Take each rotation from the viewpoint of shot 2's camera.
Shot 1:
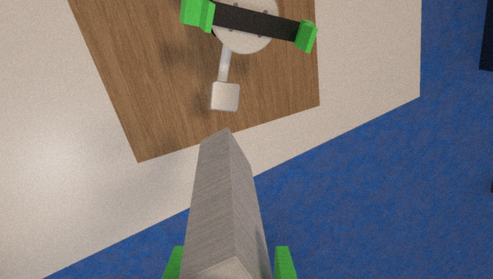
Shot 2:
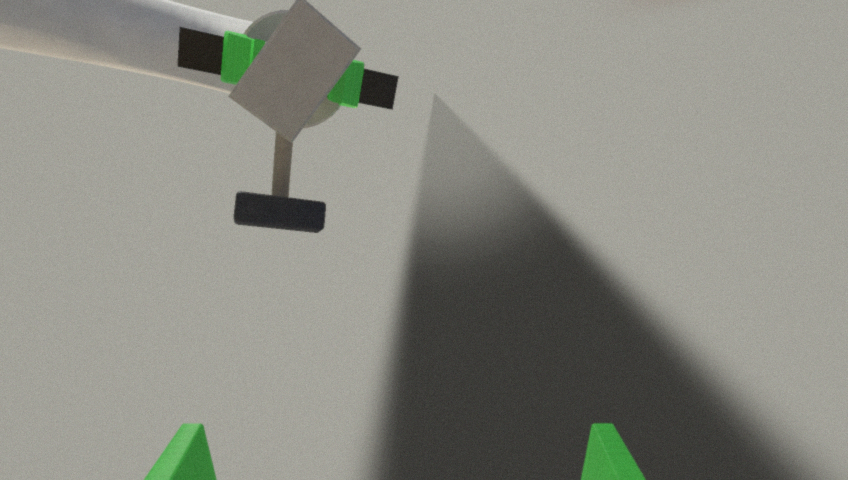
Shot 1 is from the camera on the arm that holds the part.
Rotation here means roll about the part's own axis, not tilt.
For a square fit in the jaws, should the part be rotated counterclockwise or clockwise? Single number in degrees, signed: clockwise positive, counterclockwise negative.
-28
